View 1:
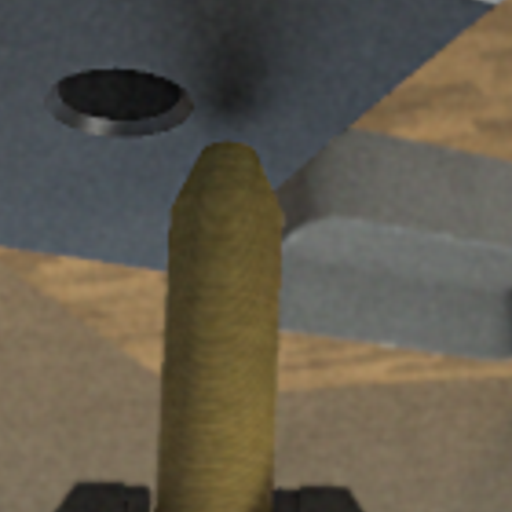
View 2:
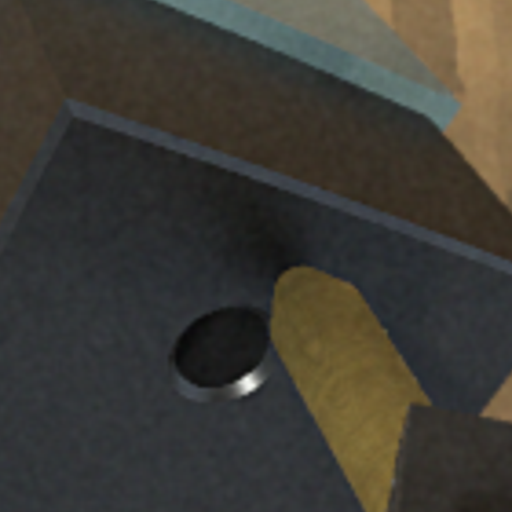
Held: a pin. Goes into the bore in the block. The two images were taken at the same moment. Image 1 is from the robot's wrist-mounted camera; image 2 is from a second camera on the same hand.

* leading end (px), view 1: [229, 153]
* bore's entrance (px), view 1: [118, 104]
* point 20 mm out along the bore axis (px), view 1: [108, 295]
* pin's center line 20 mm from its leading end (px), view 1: [221, 340]
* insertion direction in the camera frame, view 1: [0.02, -0.99, 0.15]
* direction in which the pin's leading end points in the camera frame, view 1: [0.04, -0.99, 0.15]
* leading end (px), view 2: [297, 285]
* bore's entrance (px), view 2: [225, 355]
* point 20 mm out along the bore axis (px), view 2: [283, 465]
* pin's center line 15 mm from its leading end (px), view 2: [345, 366]
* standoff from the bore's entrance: 2 mm
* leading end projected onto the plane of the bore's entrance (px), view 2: [290, 275]
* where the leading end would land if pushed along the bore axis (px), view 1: [229, 135]
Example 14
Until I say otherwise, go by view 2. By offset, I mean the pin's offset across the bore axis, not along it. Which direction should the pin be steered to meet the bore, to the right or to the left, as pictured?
It should be steered to the left.
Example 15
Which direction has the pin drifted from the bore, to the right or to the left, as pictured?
It has drifted to the right.
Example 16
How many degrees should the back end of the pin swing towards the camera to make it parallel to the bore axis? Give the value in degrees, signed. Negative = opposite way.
0.7
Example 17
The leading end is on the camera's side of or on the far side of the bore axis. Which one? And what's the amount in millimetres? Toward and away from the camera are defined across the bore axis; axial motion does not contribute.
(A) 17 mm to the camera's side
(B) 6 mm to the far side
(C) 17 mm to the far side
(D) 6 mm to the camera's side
D
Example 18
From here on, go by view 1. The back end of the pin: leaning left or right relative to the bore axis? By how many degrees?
0.9° left
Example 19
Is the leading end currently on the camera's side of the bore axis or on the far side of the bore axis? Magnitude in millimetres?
6 mm to the far side
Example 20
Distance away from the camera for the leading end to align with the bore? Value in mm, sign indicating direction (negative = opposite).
-6
